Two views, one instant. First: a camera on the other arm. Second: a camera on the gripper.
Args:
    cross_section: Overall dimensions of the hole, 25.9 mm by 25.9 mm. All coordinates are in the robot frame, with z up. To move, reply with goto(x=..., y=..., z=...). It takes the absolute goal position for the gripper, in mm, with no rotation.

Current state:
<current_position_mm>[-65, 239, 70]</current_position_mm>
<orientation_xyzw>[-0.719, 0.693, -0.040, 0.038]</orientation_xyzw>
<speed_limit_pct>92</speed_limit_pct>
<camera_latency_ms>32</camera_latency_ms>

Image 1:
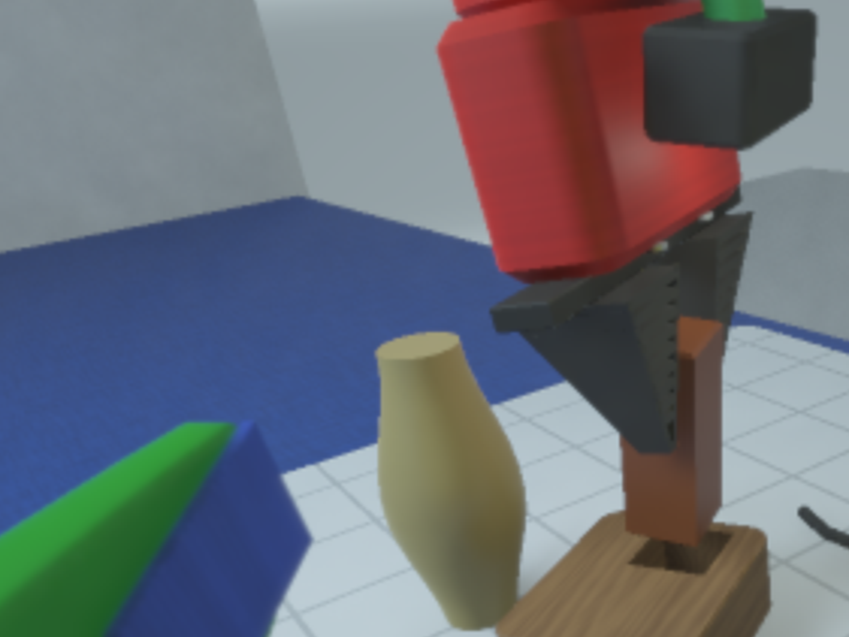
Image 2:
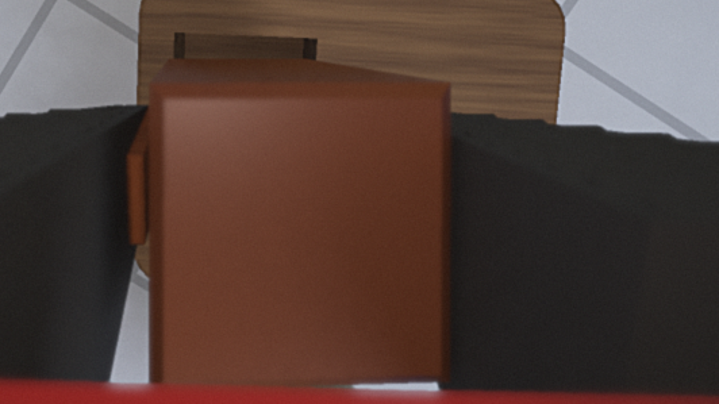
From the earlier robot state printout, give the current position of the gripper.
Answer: [-65, 239, 70]

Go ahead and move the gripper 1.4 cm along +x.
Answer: goto(x=-51, y=239, z=70)
